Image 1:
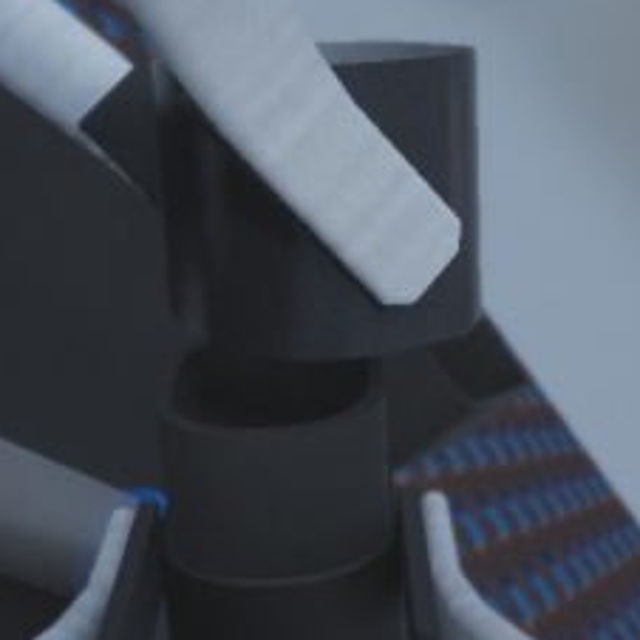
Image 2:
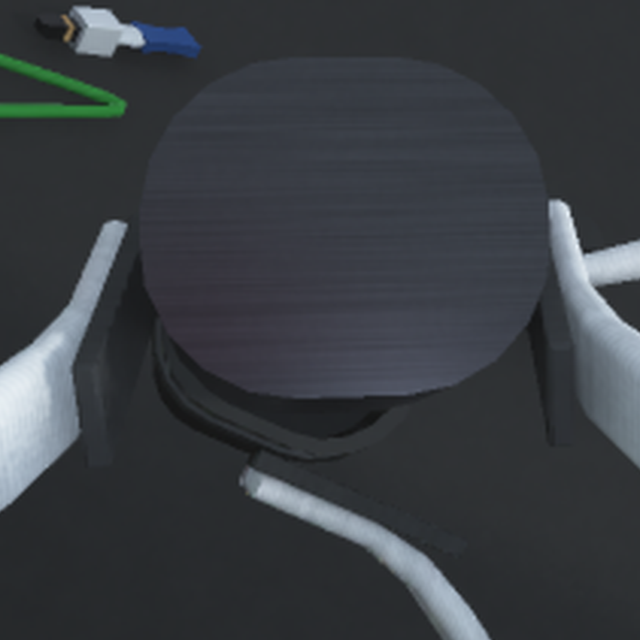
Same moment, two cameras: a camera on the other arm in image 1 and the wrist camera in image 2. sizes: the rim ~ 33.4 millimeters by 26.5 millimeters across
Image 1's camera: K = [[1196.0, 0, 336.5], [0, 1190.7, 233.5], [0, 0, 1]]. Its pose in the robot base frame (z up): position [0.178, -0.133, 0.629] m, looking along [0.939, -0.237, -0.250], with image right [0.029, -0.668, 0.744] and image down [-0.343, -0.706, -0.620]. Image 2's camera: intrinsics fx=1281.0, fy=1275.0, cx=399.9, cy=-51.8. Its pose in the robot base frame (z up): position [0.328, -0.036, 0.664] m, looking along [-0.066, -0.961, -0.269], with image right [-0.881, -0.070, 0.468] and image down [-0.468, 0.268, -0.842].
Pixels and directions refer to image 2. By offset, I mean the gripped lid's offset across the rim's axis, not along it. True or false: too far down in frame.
False
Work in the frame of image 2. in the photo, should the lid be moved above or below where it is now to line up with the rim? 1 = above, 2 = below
2
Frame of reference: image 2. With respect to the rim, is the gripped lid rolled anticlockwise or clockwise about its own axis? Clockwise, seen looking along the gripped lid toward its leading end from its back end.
Anticlockwise
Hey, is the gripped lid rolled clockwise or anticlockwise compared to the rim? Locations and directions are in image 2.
Anticlockwise
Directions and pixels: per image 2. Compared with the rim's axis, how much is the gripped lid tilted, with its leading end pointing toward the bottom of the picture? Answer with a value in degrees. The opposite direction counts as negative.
1.7
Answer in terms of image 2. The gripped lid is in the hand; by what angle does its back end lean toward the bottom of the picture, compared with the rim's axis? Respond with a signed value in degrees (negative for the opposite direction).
-1.7
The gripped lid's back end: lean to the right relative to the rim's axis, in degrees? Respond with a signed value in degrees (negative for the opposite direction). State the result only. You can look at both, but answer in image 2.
-3.1
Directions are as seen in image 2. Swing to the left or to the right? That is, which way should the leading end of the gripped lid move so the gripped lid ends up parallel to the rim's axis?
Left
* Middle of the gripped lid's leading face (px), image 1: [321, 309]
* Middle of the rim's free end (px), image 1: [271, 375]
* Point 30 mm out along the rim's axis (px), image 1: [253, 129]
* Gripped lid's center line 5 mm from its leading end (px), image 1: [319, 268]
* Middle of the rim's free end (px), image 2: [300, 324]
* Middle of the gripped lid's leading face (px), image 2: [327, 266]
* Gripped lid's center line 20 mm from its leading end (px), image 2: [340, 236]
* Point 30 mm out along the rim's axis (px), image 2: [330, 300]
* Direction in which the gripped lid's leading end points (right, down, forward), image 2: [-0.12, 0.38, 0.92]
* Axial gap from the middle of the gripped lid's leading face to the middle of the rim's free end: 0.80 cm
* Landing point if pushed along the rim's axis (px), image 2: [319, 274]
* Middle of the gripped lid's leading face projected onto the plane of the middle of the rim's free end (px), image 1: [325, 372]
